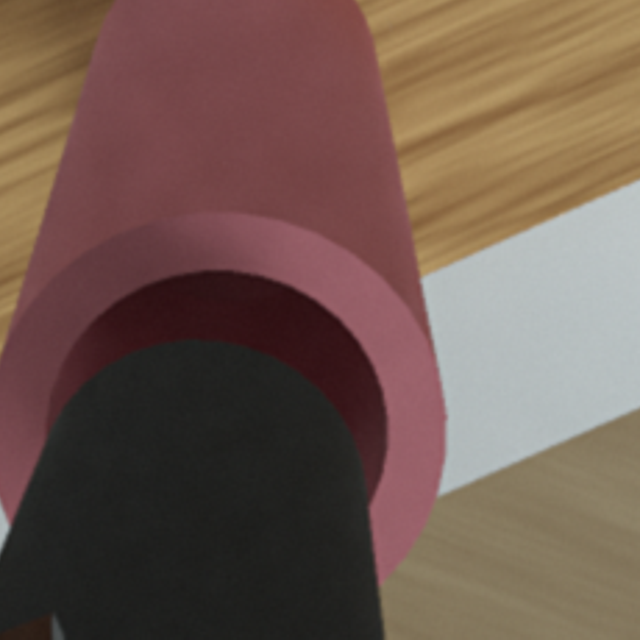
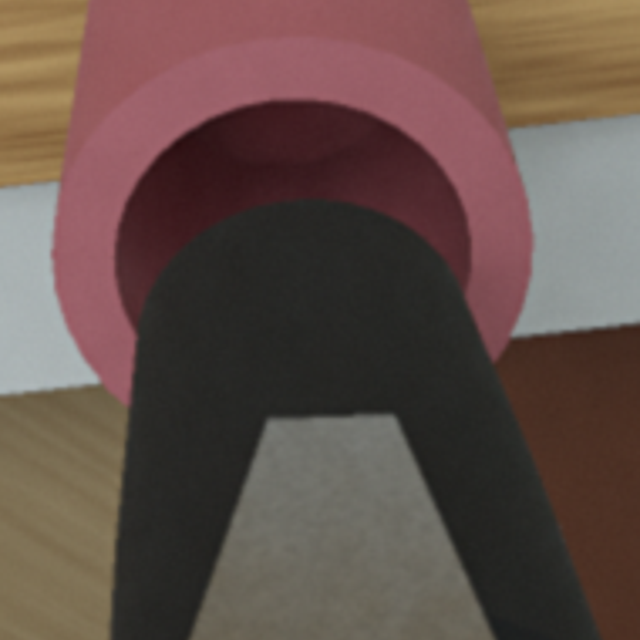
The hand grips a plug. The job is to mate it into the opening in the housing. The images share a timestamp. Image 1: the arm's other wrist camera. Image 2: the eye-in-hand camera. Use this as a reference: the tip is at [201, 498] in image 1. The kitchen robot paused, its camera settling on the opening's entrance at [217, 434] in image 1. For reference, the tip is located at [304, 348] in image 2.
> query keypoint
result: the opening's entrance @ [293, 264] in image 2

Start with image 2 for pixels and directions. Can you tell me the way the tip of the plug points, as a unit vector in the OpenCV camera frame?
[-0.08, -0.56, 0.83]
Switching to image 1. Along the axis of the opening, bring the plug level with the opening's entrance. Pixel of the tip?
[206, 418]
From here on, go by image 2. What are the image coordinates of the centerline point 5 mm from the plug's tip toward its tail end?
[309, 386]
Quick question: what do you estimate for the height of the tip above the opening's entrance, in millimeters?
9.8
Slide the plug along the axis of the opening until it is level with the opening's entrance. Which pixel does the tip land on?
[299, 281]
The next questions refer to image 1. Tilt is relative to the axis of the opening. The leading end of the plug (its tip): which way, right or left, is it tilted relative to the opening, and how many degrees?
Right, 3°
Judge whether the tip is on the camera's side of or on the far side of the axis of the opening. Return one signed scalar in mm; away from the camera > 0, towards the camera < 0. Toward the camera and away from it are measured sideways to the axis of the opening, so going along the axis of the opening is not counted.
-1.2
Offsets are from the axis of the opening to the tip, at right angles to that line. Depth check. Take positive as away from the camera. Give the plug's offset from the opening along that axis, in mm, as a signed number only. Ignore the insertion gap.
-1.2
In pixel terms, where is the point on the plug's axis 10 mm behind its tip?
[188, 594]
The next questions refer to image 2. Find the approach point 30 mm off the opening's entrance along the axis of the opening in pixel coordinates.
[309, 495]
